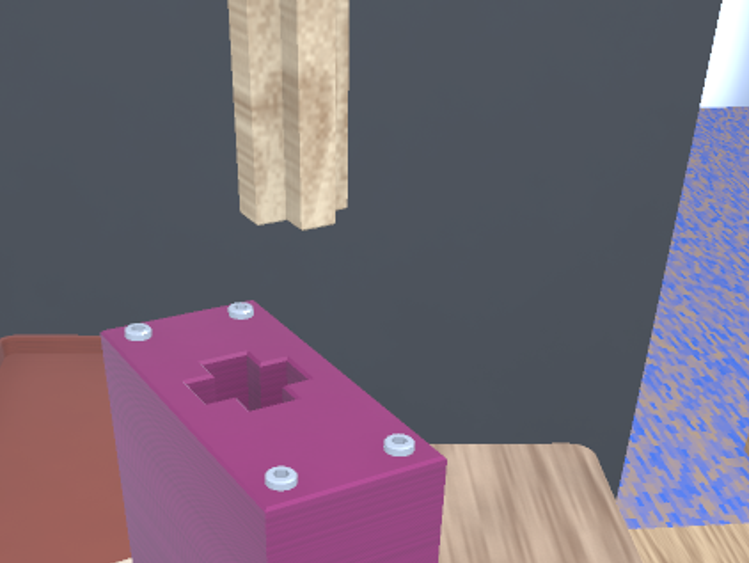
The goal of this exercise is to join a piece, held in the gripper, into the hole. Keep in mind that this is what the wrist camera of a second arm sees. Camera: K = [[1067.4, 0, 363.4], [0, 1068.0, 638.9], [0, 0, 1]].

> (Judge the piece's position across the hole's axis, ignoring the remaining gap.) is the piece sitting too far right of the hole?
yes

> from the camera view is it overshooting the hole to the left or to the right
to the right

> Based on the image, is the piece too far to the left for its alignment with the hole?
No

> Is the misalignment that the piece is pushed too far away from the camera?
Yes

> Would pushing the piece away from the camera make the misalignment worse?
Yes

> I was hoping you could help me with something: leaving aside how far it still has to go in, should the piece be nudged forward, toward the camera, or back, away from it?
forward
